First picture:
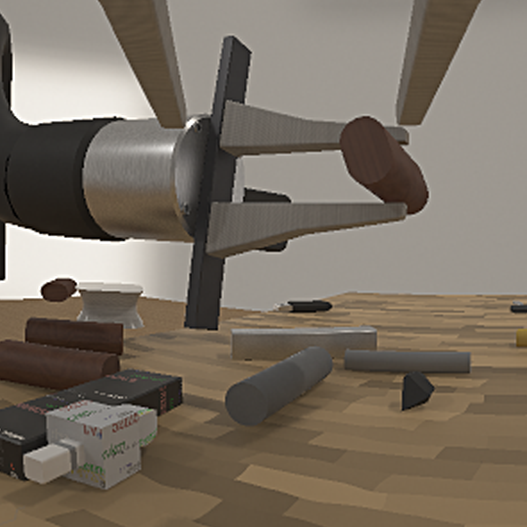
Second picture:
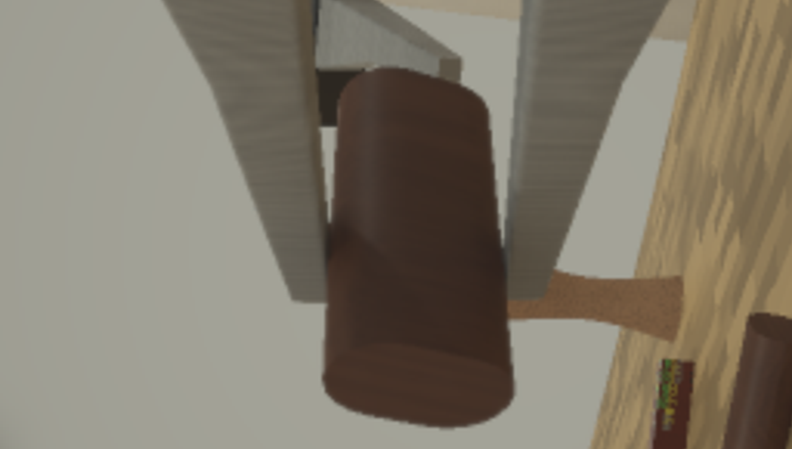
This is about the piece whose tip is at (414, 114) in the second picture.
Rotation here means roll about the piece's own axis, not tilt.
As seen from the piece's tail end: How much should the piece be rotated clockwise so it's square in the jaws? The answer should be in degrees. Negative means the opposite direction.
-21
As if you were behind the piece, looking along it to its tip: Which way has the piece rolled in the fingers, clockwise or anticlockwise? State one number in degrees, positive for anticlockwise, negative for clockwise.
-21
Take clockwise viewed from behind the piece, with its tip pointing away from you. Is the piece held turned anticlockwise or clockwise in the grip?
clockwise
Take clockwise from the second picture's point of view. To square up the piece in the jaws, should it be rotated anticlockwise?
yes
